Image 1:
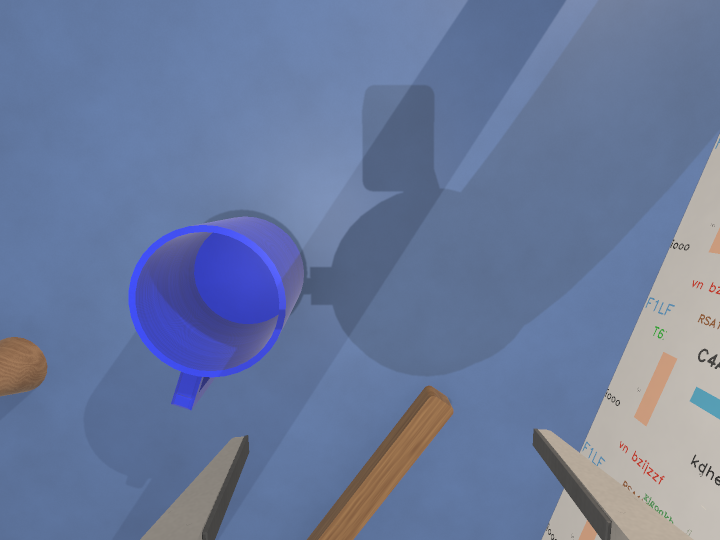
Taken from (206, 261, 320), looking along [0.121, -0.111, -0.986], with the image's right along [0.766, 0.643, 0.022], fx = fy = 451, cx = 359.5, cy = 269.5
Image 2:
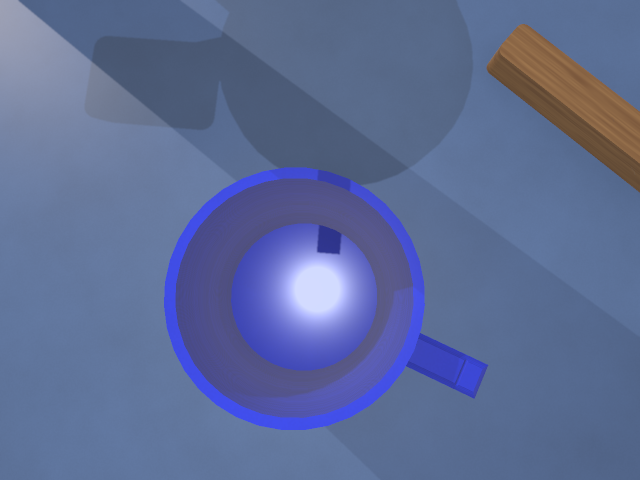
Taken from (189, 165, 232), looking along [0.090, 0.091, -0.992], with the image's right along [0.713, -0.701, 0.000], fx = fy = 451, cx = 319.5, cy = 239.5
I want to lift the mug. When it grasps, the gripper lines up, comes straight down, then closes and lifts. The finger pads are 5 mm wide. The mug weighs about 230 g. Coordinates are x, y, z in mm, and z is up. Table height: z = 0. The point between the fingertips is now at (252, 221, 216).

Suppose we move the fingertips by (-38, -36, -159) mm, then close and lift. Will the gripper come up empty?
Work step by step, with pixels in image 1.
Open fingertips: (220, 304) and (339, 302)
Their height above the table: 57 mm
Way in: clear.
The fingers overlap it by 36 mm from their tips.
Width at the pads: 5 mm
Once gripped, the pads press on it head-on.
Weight: about 230 g
Center of mass: (230, 292), 40 mm horizontally from the middle of where it's gripped
The pads can hold that.
Answer: No.

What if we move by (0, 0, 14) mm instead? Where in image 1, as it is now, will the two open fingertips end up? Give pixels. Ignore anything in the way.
(234, 478) and (558, 470)

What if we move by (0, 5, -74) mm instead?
(297, 335) and (469, 332)

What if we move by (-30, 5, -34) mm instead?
(208, 317) and (433, 312)
